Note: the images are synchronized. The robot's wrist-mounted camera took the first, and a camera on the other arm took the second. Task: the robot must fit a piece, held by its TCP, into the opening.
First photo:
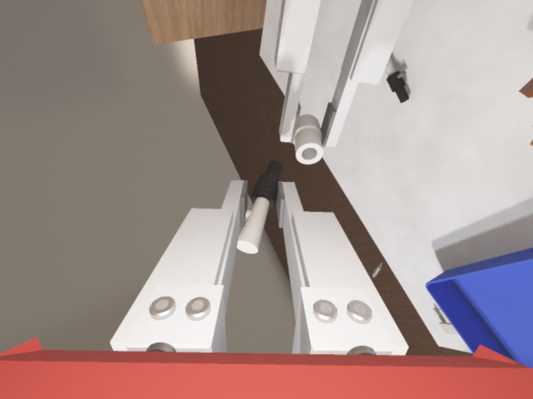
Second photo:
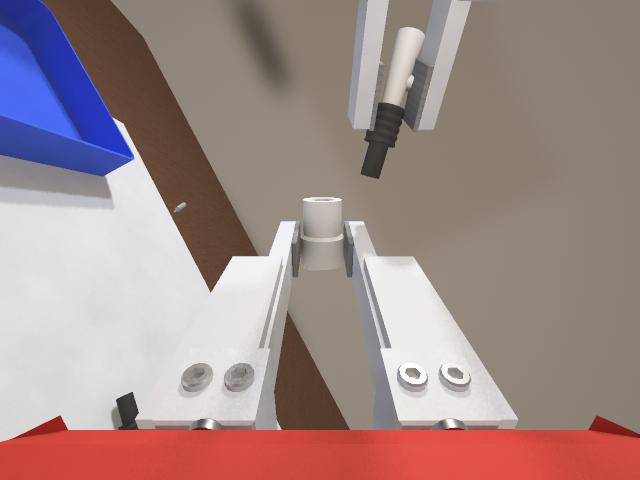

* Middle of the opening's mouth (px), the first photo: x=309, y=154
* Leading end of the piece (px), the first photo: x=275, y=165
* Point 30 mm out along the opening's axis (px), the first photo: x=314, y=184
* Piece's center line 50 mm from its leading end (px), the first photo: x=255, y=223
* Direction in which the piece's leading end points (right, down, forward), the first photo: [0.26, -0.75, 0.61]
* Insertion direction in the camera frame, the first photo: [0.01, -0.77, 0.63]
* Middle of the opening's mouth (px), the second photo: x=322, y=199
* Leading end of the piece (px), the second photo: x=369, y=176
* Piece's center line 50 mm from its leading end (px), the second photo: x=400, y=71
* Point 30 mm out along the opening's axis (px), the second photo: x=322, y=136
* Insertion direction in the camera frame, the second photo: [0.00, 0.97, 0.26]
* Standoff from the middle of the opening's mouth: 1.11 cm
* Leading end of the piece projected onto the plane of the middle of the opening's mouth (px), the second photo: x=368, y=198
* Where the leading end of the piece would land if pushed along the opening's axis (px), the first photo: x=275, y=155
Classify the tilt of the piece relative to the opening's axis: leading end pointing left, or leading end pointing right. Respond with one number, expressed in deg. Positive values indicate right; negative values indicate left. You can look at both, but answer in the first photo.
+14
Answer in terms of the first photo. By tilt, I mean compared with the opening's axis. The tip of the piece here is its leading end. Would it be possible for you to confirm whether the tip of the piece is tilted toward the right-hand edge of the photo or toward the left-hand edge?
It is tilted toward the right-hand edge.
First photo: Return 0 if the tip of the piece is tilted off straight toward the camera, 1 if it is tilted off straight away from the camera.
1
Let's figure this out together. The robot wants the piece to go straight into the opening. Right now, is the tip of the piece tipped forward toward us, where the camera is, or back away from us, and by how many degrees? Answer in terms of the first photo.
Back away from us, 2 degrees.
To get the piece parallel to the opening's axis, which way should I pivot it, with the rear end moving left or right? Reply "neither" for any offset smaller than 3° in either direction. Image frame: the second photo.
Left
